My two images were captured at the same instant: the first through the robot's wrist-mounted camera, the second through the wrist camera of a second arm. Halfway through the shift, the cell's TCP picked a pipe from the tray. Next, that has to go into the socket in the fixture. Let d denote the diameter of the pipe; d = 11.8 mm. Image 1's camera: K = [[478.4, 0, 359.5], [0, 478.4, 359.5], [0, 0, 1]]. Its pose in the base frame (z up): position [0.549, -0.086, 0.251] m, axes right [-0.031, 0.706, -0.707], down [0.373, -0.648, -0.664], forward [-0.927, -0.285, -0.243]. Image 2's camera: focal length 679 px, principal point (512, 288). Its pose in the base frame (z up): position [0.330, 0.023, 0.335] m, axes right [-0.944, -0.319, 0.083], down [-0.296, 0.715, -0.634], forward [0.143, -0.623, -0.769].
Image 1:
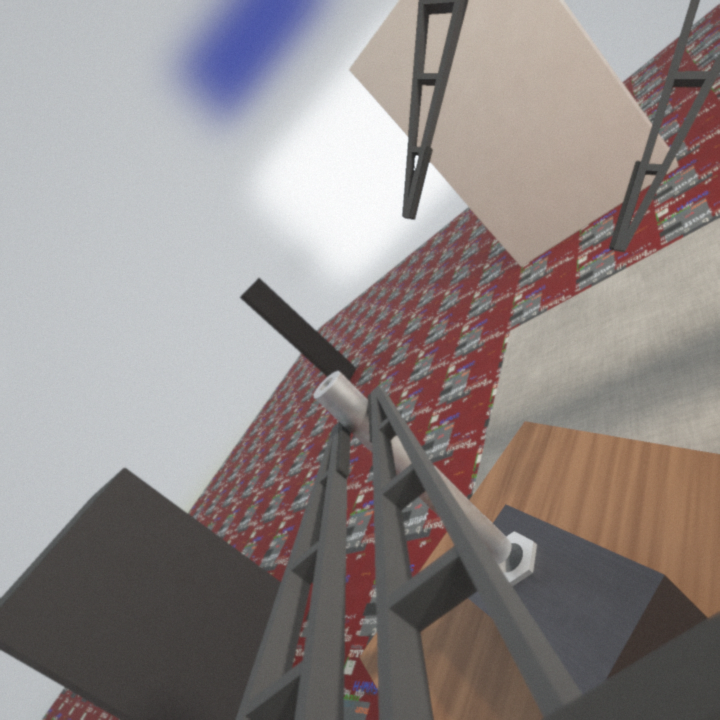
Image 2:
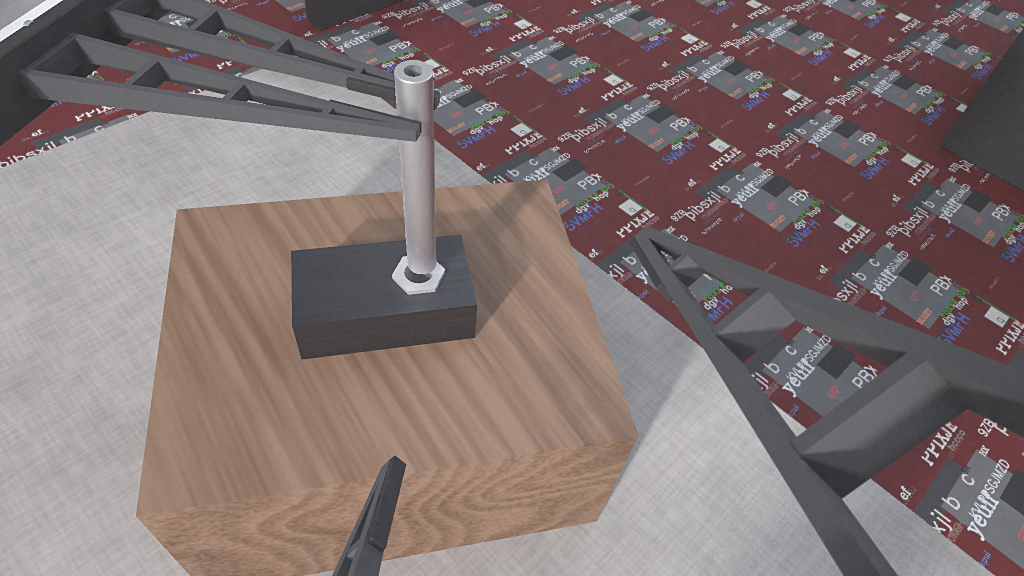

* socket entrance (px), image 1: (509, 557)
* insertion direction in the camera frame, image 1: [0.71, 0.66, 0.24]
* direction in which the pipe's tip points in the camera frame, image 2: [-0.08, 0.60, 0.79]
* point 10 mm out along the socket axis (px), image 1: (492, 542)

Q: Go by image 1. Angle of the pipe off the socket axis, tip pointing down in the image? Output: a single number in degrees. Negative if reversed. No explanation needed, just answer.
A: 2

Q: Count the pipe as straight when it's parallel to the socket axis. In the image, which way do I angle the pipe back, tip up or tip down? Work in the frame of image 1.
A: Tip up
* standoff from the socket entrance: 5 mm

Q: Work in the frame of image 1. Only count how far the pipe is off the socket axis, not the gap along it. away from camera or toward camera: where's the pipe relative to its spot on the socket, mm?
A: away from camera, 1 mm

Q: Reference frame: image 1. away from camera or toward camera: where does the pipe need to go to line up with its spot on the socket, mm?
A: toward camera, 1 mm

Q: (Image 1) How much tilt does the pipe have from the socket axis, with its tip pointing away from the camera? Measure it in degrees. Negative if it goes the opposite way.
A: 0
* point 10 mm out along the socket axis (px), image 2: (418, 256)
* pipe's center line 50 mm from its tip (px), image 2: (418, 173)
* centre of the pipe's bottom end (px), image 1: (497, 550)
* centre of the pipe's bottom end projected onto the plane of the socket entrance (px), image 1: (505, 557)
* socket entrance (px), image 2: (418, 272)
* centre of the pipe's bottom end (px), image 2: (422, 263)
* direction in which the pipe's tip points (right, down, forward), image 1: [0.68, 0.69, 0.25]
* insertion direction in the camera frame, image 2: [-0.08, 0.63, 0.77]
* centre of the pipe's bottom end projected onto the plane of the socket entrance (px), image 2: (422, 270)
